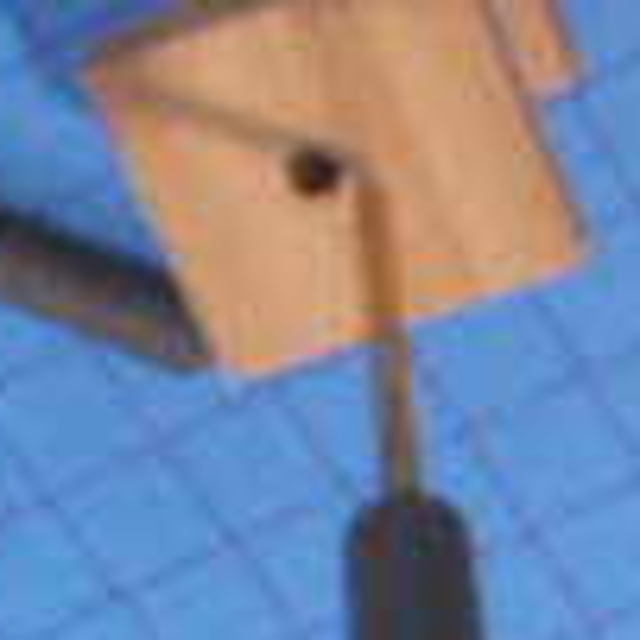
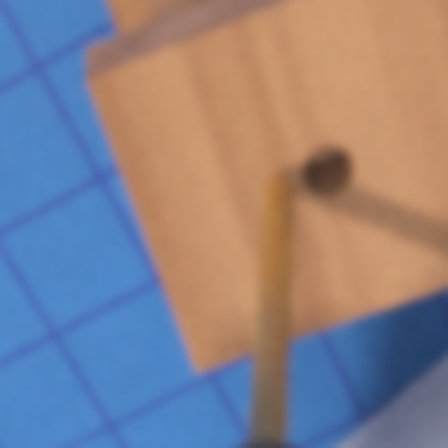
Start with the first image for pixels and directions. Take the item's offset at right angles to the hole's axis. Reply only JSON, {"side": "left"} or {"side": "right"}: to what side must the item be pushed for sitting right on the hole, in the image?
{"side": "left"}
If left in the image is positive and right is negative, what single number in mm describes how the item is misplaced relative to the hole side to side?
-3 mm
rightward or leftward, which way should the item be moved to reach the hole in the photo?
leftward
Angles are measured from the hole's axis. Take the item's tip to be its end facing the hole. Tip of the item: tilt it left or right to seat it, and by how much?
Right by 5°
